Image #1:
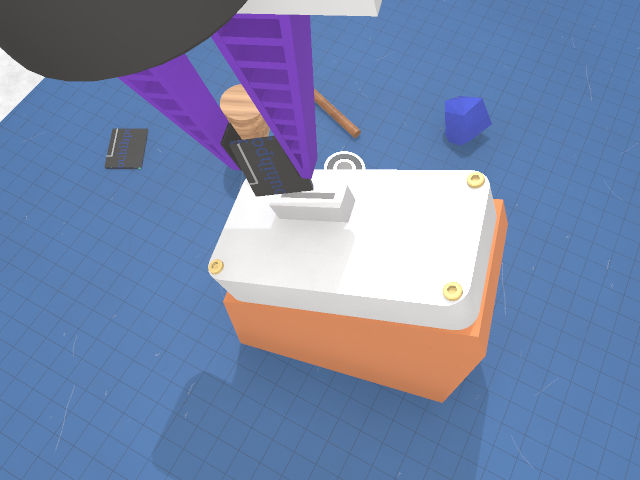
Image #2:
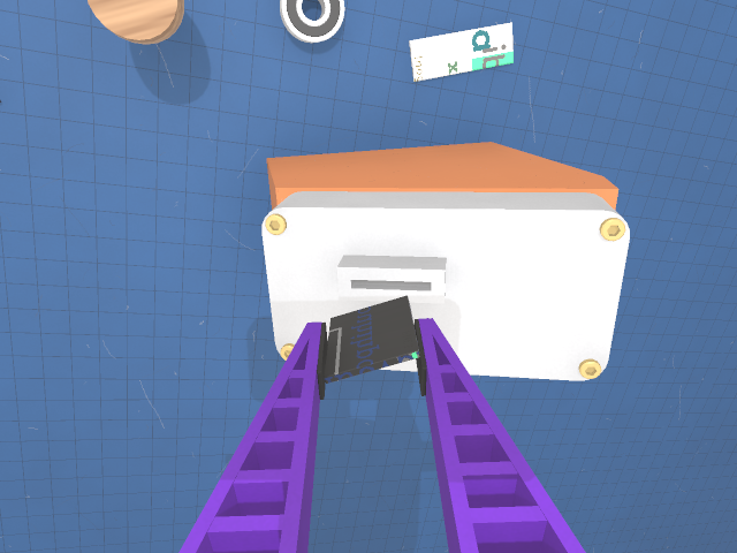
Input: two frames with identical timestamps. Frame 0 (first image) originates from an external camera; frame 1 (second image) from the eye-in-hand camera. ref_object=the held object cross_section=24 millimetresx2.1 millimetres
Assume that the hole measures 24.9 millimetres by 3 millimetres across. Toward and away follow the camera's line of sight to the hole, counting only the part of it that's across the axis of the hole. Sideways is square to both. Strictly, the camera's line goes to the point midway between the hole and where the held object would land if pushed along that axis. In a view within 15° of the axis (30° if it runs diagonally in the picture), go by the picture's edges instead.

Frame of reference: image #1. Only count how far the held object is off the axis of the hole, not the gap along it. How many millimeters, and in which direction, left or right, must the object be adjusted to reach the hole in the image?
7 mm, right

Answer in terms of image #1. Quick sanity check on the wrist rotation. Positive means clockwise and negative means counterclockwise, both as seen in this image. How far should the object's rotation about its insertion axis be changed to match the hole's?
16°

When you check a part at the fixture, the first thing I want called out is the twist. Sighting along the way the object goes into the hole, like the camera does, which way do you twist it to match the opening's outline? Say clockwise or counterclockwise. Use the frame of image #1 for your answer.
clockwise

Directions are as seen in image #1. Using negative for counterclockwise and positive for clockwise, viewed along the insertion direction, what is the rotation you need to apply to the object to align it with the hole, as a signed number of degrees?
+16°

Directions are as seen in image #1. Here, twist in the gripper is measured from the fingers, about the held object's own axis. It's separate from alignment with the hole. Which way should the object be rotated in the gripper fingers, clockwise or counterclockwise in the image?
Clockwise

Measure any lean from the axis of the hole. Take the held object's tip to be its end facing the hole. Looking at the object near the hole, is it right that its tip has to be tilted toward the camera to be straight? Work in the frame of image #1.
Yes

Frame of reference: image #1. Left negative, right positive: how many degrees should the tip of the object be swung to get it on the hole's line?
7°

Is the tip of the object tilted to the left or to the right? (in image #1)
The tip is tilted to the left.
